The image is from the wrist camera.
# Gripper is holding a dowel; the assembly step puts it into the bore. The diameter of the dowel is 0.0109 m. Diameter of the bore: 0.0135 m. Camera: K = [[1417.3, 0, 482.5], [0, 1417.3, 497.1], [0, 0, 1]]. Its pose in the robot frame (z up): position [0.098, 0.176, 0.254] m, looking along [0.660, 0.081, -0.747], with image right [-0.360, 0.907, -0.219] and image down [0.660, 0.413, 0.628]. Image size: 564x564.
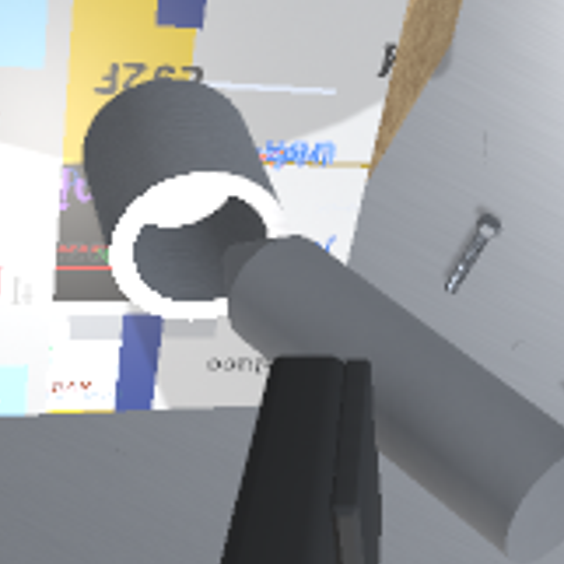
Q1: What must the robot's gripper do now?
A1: Tilt the dowel's tail end 24 degrees to the left and 4 degrees toward the viewer, pivoting on its leading end. Move the dowel 2.5 mm to the left and 5.2 mm away from the viewer. Then guide it straight in.
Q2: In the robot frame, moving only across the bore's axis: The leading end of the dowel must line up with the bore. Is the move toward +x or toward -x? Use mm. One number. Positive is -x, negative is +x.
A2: -5.7
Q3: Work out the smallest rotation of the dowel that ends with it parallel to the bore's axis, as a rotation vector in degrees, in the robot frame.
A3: [23, 7, -3]
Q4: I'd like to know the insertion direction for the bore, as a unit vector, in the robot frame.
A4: [0.06, -0.55, -0.83]
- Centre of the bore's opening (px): [201, 249]
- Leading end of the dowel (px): [232, 255]
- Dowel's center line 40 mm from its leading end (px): [541, 496]
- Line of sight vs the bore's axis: 38 degrees
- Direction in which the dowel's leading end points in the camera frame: [-0.69, -0.55, 0.46]
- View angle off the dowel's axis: 49 degrees
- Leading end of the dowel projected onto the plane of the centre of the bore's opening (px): [211, 200]
